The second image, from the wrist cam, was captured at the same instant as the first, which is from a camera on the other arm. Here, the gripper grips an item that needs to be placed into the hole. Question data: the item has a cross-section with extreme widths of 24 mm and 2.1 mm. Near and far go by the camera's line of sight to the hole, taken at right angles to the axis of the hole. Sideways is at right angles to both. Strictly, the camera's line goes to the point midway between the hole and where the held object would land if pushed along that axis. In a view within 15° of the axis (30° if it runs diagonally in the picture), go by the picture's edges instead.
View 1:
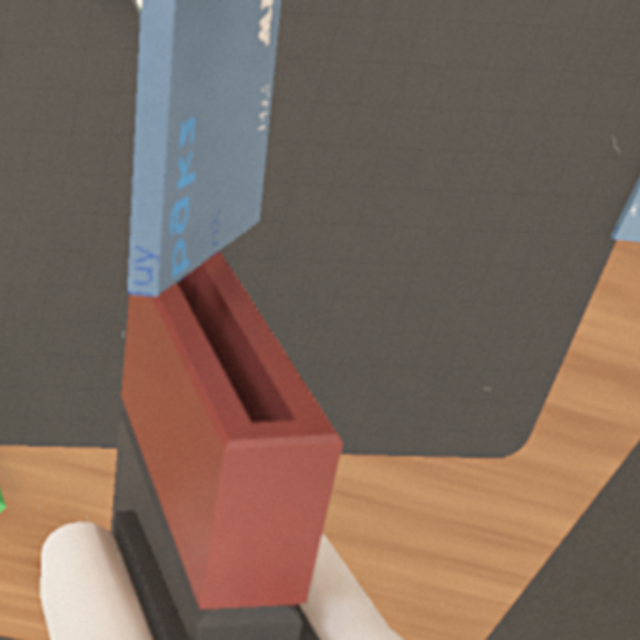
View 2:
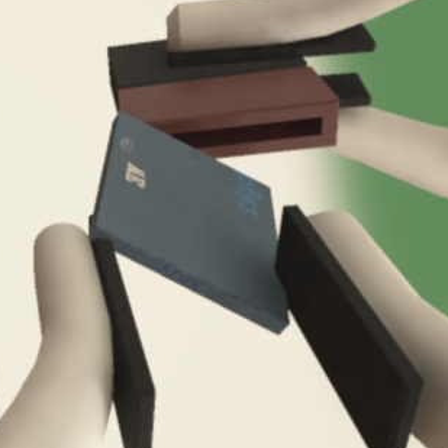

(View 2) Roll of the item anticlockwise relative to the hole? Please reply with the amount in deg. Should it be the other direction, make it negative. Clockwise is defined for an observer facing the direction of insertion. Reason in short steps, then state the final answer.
Across its leading end, its midline runs from [116, 115] to [266, 192]
Matched to the hole, that would run from [105, 156] to [281, 150]
So it's rolled about 33° clockwise
Final answer: -33
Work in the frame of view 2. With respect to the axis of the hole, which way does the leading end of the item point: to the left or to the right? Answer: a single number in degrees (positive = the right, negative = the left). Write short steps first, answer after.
Leading end at [191, 153]
30 mm back along its center line: [188, 271]
If it were straight, that would be at [238, 271]
The difference has a component of 45.3 px to the left
At about 9.2 px/mm, that's 45.3 / 9.2 = 4.9 mm
Its rear end leans asin(4.9 / 30) = 9° that way, so its leading end points to the right
Final answer: 9
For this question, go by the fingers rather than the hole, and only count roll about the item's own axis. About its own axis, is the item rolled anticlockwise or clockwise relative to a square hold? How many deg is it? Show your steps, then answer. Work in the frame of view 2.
Across its leading end, its midline runs from [116, 115] to [266, 192]
Square in the fingers, that would run from [105, 149] to [280, 158]
So it's rolled about 27° clockwise
Final answer: 27° clockwise
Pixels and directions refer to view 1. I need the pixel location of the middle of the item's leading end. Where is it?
[199, 255]
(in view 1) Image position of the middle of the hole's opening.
[223, 332]
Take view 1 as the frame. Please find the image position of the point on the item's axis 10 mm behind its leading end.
[210, 117]
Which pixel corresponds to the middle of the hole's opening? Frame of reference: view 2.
[232, 135]
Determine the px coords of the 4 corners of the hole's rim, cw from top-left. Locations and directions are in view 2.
[144, 137], [322, 116], [321, 134], [145, 154]
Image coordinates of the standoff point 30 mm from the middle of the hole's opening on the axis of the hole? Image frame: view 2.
[290, 246]
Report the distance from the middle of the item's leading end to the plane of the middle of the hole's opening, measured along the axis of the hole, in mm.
3.2
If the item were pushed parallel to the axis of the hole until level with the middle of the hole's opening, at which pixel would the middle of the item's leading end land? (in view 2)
[187, 144]
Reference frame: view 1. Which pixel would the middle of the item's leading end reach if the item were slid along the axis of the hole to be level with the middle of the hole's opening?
[195, 294]
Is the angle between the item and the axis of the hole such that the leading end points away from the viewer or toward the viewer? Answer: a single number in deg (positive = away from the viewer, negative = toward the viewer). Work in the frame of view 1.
-10
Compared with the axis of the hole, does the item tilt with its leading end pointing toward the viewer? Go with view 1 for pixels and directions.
Yes
